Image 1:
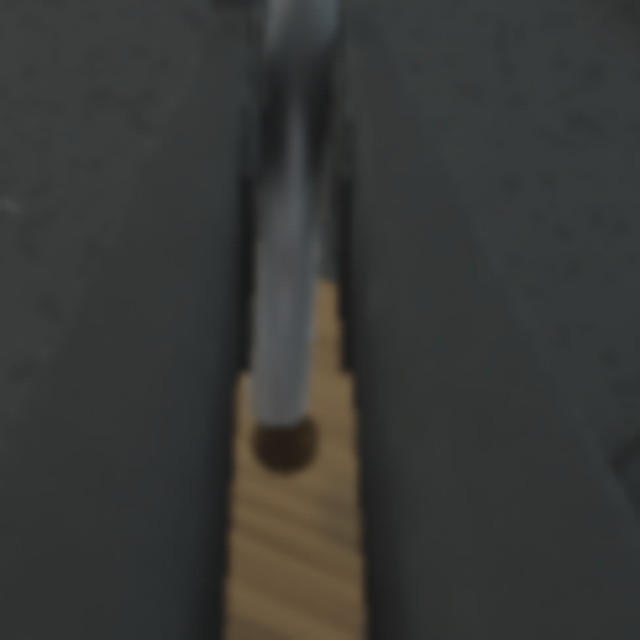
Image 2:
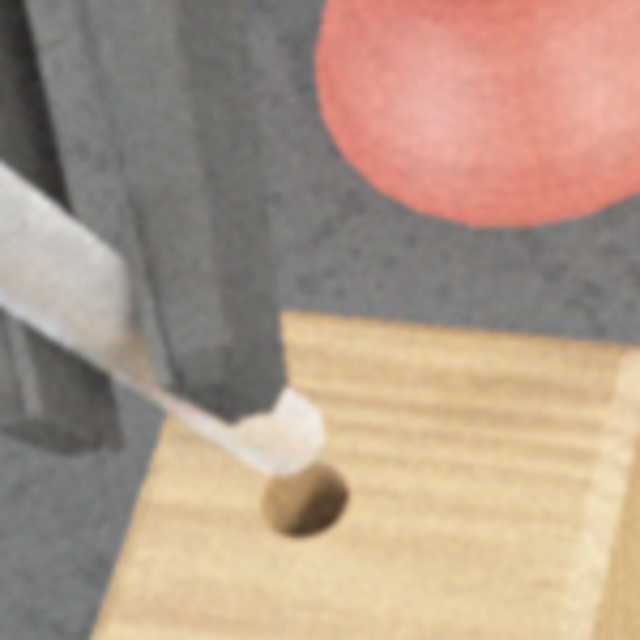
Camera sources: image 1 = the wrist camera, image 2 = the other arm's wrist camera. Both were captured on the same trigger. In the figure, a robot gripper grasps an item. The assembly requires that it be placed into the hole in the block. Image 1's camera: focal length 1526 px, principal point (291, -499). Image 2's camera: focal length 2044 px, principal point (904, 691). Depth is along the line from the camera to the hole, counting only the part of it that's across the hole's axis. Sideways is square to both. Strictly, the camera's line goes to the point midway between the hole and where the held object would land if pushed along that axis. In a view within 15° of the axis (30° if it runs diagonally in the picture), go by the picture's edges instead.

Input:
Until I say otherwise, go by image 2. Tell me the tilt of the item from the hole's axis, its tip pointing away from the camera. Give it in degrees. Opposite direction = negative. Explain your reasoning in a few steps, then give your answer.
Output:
Tip at (283, 435)
30 mm back along its center line: (85, 296)
If it were straight, that would be at (97, 126)
The difference has a component of 123.9 px nearer to the camera
At about 15.46 px/mm, that's 123.9 / 15.46 = 8.0 mm
Its upper end leans asin(8.0 / 30) = 15° that way, so its tip points further from the camera
Final answer: +15
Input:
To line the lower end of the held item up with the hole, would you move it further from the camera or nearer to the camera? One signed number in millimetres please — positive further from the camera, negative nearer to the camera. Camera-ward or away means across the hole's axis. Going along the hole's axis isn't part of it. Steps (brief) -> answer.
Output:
Image 2: tip at (283, 435), hole at (305, 499)
Image 1: tip at (277, 402), hole at (285, 440)
Let g be the gap along the axis, d the offset away from image 2's camera, and s the offset to the right in image 2
s ≈ 1.0 mm
In image 2 it looks 4.2 mm out along the axis: 0.57 g + 0.82 d = 4.2
In image 1 it looks 2.6 mm out along the axis: 0.55 g - 0.79 d - 0.28 s = 2.6
Solving: g = 6.3 mm, d = 0.7 mm
Final answer: -0.7
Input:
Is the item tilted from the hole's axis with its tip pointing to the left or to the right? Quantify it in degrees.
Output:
9° right
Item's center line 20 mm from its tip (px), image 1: (291, 175)
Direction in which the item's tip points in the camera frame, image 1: [-0.06, 0.99, 0.13]
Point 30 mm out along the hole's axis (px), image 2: (133, 222)
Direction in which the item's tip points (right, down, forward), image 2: [0.03, 0.11, 0.99]
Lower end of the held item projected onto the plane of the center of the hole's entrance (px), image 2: (313, 484)
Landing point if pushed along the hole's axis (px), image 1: (277, 452)
